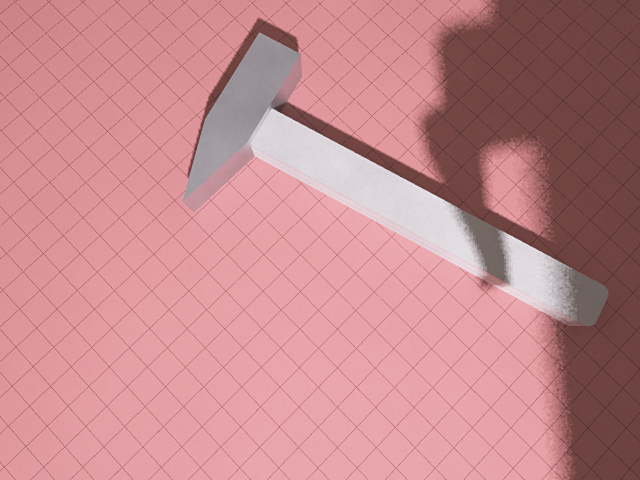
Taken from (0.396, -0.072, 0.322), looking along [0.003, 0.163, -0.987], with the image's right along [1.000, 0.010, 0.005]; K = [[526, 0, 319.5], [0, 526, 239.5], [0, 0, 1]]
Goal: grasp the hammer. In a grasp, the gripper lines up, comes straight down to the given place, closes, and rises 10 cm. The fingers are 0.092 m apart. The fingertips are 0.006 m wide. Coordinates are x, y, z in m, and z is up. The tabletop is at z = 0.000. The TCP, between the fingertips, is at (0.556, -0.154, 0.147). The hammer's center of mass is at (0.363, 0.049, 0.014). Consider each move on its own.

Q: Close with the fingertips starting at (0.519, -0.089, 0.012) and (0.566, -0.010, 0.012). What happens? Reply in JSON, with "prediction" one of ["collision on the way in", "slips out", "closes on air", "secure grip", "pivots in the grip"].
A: {"prediction": "pivots in the grip"}

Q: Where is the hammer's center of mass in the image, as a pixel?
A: (265, 126)

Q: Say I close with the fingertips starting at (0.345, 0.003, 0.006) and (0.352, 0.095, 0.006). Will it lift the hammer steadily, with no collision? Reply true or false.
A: false
